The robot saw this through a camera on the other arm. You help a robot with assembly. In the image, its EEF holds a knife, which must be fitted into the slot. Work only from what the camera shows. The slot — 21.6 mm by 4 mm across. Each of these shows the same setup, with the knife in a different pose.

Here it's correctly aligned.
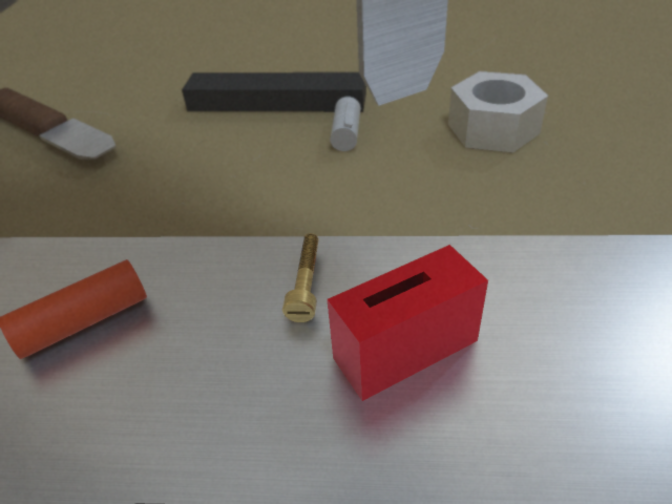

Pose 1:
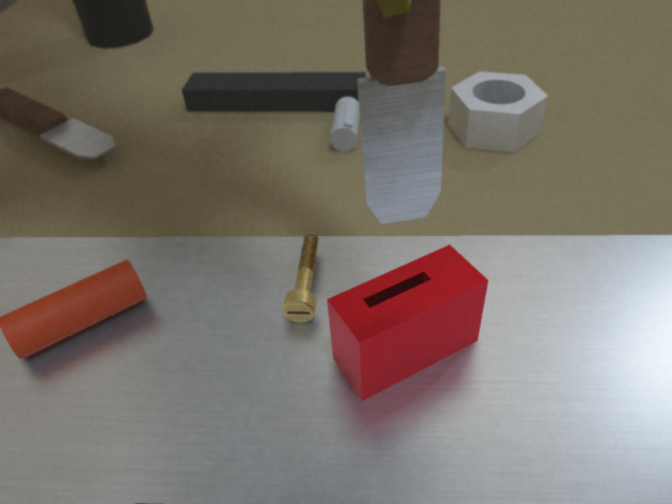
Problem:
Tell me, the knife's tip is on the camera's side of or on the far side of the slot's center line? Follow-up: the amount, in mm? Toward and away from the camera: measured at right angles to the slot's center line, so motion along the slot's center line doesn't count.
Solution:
Far side, 5.1 mm
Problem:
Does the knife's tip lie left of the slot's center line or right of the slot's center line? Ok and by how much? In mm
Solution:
Right, 1.1 mm
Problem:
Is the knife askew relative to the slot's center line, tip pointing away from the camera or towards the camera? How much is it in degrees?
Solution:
Towards, 2.2 degrees
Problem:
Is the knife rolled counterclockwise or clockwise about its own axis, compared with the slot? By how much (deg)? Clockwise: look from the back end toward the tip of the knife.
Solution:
Clockwise, 20.2 degrees
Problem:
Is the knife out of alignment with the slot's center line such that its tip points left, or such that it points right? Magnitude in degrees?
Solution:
Right, 1.7 degrees
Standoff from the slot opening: 22.5 mm

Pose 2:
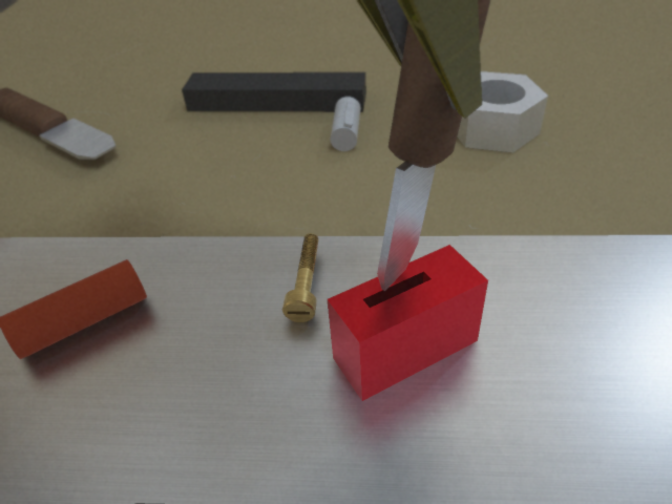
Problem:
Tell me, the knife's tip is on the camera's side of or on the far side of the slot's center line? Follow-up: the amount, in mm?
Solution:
Far side, 1.8 mm
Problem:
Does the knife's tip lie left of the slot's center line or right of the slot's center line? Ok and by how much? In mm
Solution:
Left, 1.0 mm
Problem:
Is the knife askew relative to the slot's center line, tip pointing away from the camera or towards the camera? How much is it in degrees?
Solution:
Towards, 5.3 degrees
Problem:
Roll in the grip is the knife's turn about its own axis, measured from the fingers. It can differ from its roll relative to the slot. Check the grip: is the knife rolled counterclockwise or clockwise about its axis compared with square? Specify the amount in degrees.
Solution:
Counterclockwise, 25.4 degrees
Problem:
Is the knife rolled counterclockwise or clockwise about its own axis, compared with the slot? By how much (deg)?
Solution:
Counterclockwise, 26.8 degrees
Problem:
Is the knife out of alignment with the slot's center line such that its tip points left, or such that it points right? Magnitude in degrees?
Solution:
Left, 8.1 degrees
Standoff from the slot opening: 2.4 mm

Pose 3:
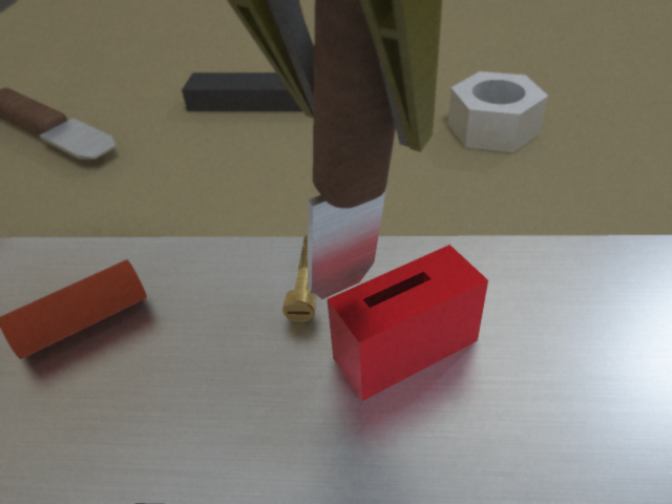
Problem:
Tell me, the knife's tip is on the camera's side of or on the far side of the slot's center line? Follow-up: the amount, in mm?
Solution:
Camera's side, 3.7 mm
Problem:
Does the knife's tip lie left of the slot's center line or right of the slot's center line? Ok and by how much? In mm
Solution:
Left, 16.6 mm
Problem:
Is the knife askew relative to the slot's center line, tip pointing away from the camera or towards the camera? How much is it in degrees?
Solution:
Away, 9.0 degrees
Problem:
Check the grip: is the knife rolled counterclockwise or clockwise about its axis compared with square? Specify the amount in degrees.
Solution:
Clockwise, 24.7 degrees
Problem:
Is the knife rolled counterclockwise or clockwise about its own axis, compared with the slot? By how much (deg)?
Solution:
Counterclockwise, 0.9 degrees
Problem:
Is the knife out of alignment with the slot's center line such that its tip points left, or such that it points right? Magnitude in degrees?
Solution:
Left, 6.0 degrees
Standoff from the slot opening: 4.3 mm
